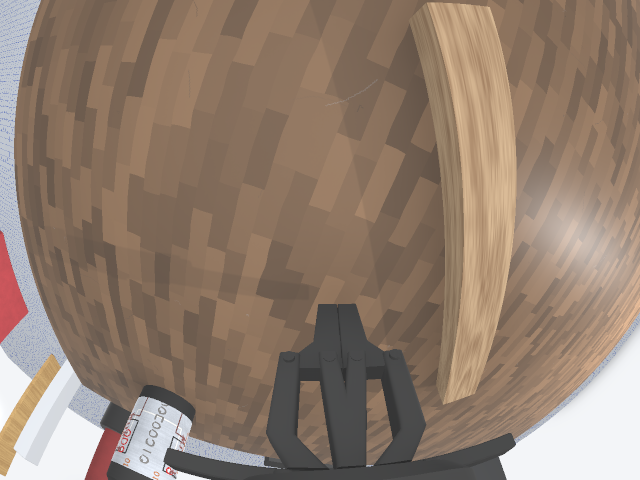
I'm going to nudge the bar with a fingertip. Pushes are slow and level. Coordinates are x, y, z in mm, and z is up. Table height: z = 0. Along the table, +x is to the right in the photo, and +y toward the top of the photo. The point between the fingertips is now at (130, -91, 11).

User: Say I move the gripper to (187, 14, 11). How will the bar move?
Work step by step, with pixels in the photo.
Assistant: The push goes from (336, 311) to (481, 91).
In the photo, it goes mostly up.
The center of mass is at (476, 272).
The push's line passes left of the center of mass.
Pushing up, left of the center of mass, turns it clockwise.
Answer: It slides, and turns clockwise by about 10° (seen from above).
